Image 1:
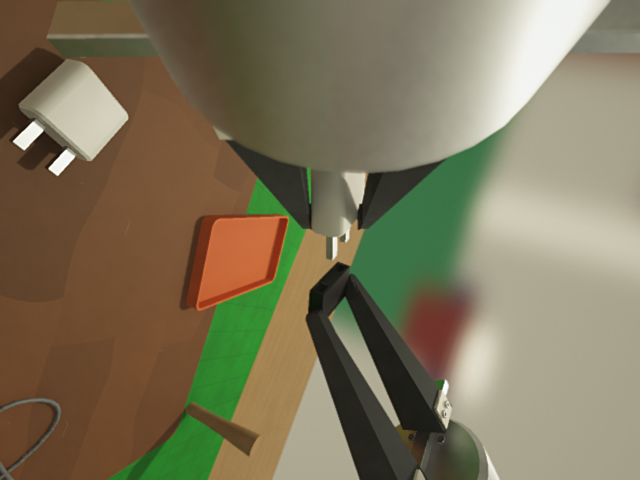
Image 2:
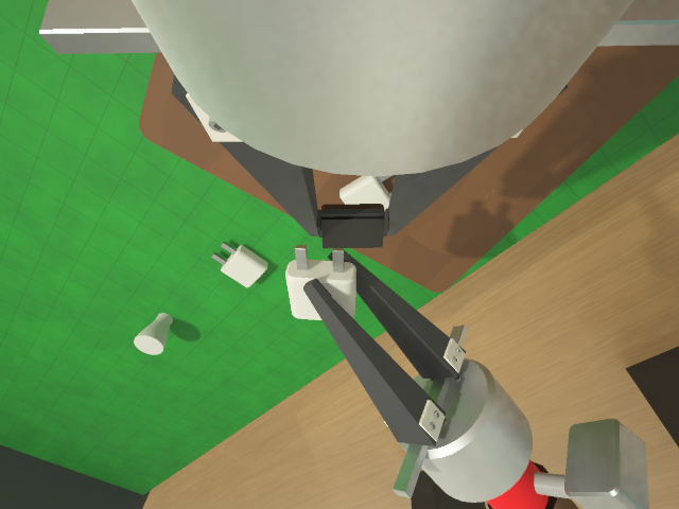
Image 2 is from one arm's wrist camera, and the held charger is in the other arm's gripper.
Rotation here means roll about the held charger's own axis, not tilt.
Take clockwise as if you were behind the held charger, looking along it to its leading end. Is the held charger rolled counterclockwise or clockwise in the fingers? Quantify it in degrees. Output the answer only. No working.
22 degrees clockwise
